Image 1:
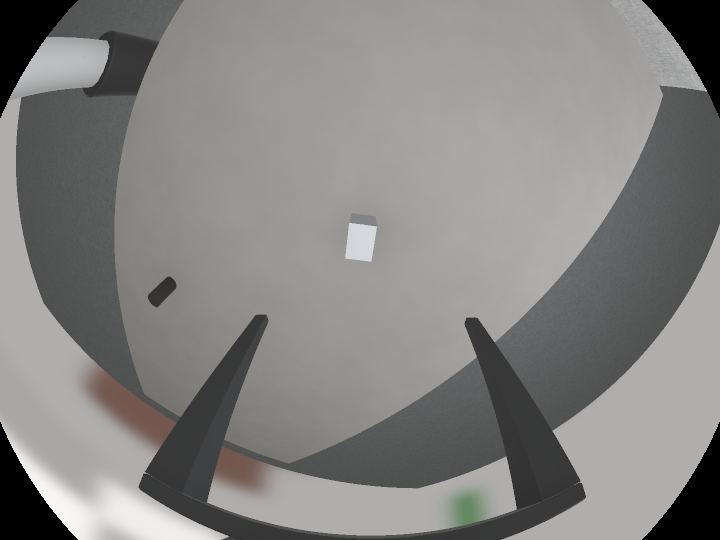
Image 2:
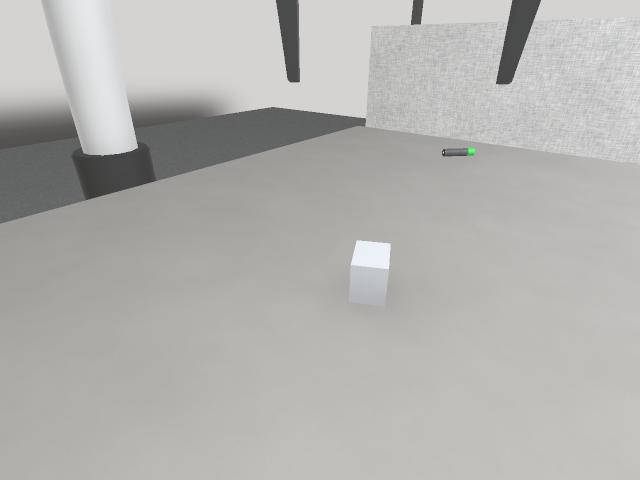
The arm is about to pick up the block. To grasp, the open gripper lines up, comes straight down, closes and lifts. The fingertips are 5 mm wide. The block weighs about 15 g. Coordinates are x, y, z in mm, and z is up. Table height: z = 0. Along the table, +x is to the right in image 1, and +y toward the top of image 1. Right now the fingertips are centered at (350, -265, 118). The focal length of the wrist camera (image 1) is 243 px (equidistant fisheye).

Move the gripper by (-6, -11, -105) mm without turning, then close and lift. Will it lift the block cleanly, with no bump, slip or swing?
Yes
